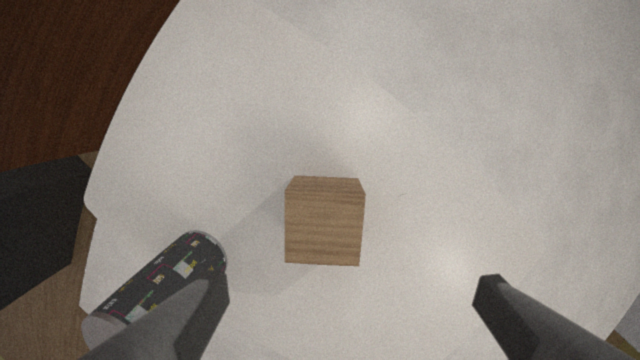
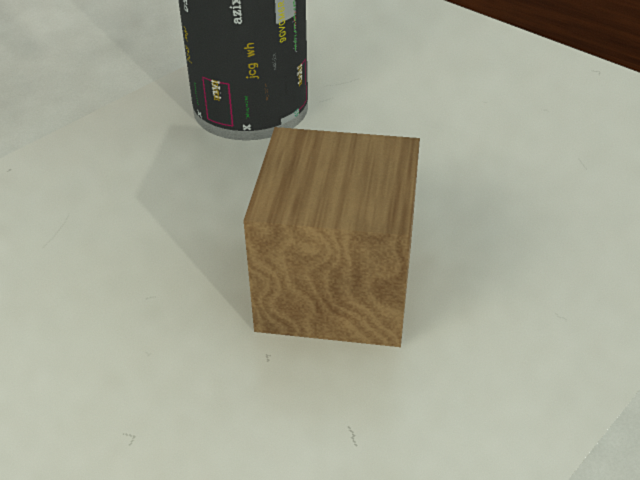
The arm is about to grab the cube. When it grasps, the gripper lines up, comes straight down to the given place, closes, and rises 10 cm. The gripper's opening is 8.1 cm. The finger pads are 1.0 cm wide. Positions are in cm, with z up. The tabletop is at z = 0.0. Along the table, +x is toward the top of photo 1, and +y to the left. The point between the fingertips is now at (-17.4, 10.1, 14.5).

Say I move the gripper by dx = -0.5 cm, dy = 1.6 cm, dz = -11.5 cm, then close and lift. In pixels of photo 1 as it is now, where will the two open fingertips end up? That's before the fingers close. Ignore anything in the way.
(261, 202) and (377, 207)

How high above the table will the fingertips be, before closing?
3.0 cm

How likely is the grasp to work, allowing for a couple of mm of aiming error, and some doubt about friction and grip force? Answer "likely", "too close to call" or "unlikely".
likely

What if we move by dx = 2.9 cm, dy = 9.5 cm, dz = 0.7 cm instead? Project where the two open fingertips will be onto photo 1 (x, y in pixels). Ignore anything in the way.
(24, 195) and (167, 212)

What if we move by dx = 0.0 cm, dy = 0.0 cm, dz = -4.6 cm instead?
(260, 234) and (433, 238)

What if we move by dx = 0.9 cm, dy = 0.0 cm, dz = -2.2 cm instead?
(244, 237) and (455, 241)

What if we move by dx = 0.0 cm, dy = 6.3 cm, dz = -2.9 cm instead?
(129, 239) and (295, 257)

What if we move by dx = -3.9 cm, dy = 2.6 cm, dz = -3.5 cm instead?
(213, 310) and (377, 321)

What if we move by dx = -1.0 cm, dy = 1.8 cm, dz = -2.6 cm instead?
(212, 271) and (405, 280)

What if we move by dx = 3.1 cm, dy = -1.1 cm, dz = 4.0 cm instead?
(187, 261) and (614, 251)
